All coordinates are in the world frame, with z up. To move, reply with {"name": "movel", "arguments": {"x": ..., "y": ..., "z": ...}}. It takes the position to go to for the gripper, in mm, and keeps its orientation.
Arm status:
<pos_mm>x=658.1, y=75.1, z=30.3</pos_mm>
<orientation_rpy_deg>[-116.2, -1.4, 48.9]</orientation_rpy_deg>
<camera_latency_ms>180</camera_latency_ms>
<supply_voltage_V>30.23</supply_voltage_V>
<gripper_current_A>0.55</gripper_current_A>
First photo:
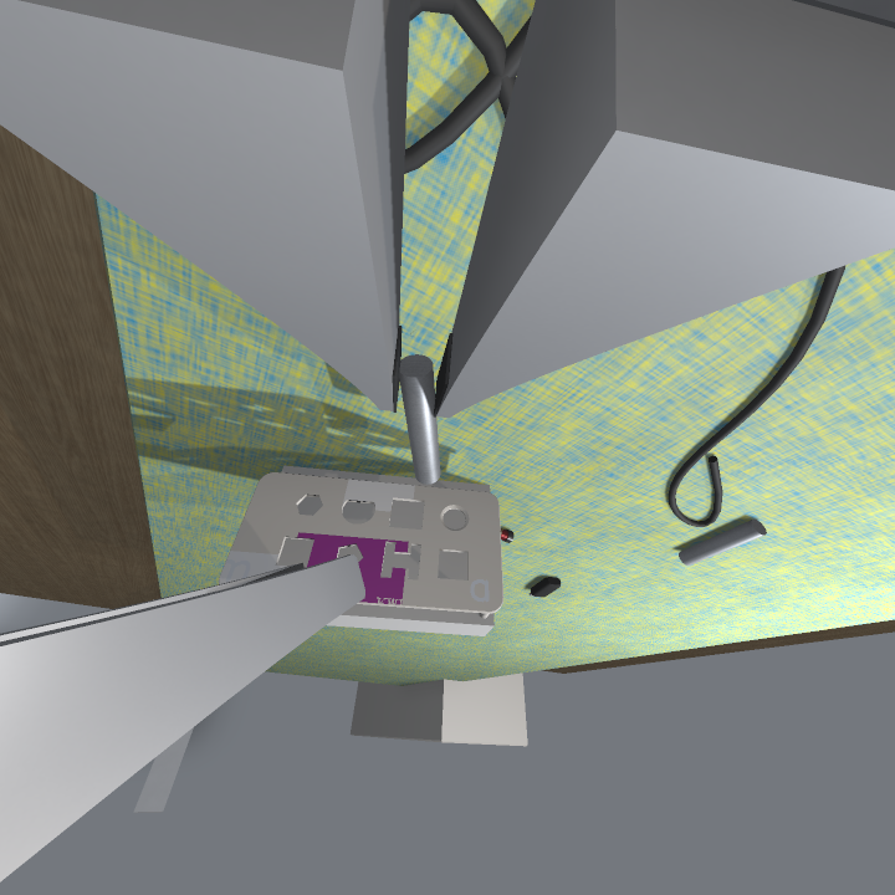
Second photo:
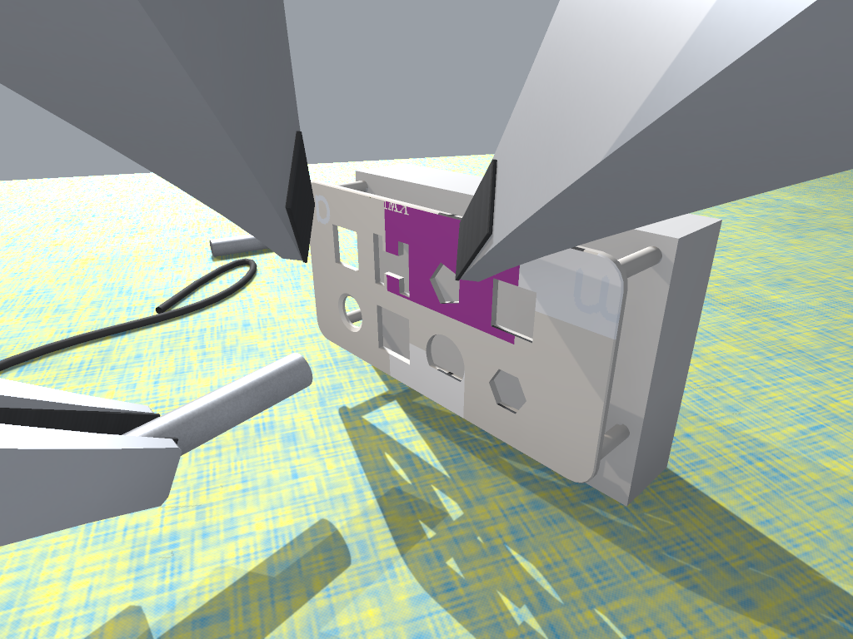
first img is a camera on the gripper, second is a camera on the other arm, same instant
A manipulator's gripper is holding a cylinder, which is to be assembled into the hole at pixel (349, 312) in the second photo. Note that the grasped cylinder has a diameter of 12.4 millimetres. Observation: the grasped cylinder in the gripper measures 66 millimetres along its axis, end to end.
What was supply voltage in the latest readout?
30.23 V
